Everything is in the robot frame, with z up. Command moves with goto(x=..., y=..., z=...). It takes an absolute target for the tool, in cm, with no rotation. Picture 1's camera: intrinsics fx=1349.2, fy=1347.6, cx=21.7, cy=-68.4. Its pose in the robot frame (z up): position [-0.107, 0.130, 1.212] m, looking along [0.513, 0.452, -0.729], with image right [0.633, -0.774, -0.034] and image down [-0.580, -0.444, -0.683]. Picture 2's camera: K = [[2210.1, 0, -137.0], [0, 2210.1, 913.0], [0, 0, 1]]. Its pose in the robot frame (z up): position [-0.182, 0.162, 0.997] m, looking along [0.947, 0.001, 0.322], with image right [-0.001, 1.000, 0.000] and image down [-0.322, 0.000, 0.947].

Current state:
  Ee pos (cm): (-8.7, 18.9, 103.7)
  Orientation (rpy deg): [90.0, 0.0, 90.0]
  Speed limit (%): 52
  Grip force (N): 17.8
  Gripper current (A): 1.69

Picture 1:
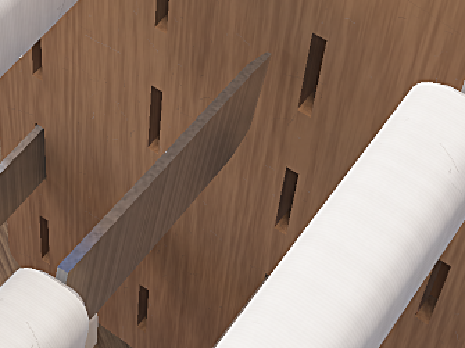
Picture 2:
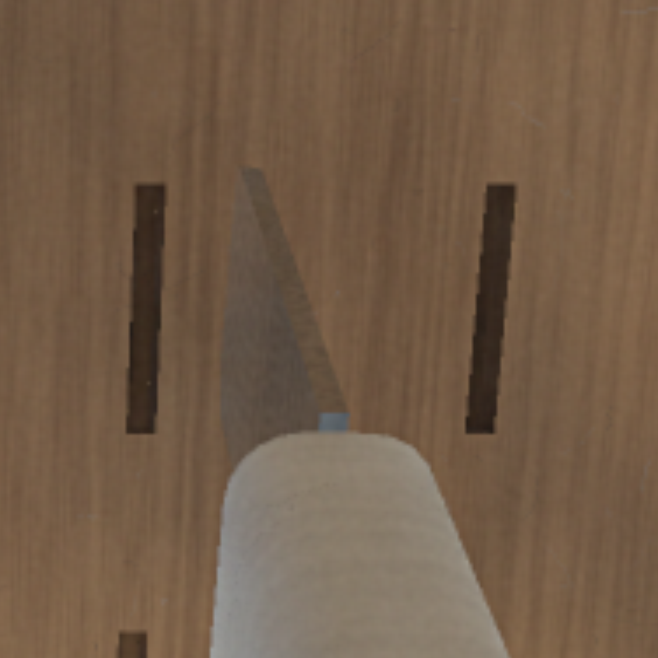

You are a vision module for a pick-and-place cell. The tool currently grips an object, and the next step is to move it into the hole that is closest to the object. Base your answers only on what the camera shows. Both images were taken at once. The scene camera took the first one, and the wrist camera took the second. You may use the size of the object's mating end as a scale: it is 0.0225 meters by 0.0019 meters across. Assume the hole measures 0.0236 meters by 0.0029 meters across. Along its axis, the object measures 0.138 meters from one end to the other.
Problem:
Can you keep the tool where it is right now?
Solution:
goto(x=-8.7, y=18.9, z=103.7)
